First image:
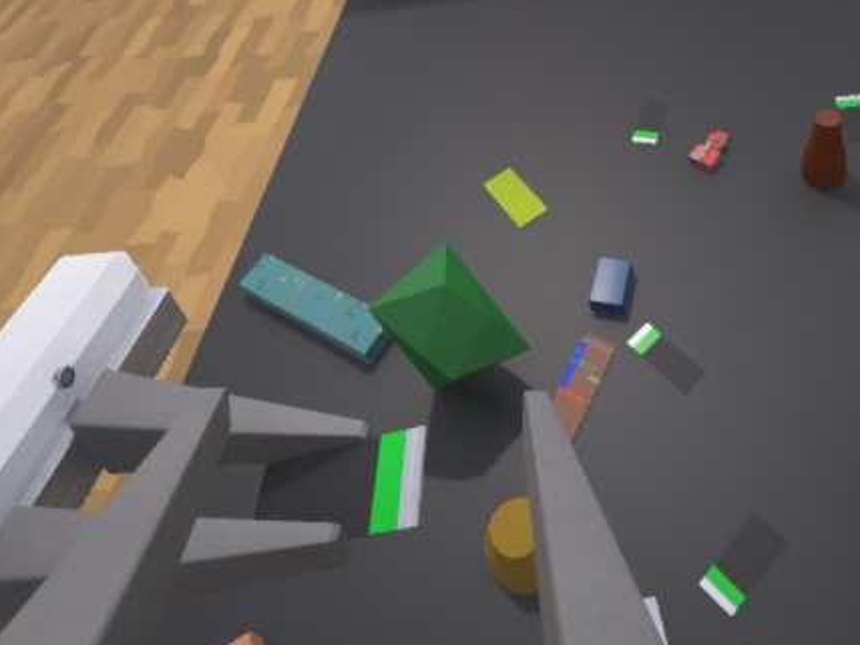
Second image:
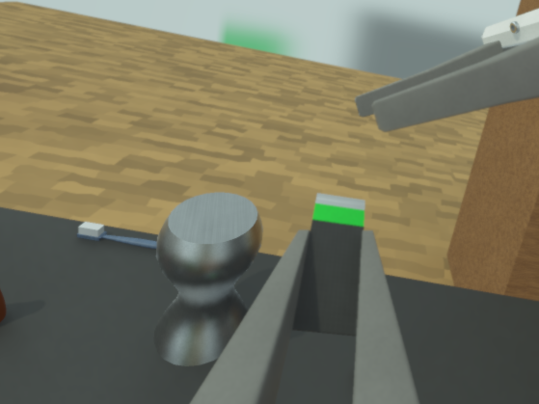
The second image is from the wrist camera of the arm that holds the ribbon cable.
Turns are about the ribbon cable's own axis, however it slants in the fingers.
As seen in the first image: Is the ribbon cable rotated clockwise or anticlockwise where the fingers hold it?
anticlockwise
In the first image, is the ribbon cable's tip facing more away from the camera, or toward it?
toward
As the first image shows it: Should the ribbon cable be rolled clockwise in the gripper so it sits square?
yes
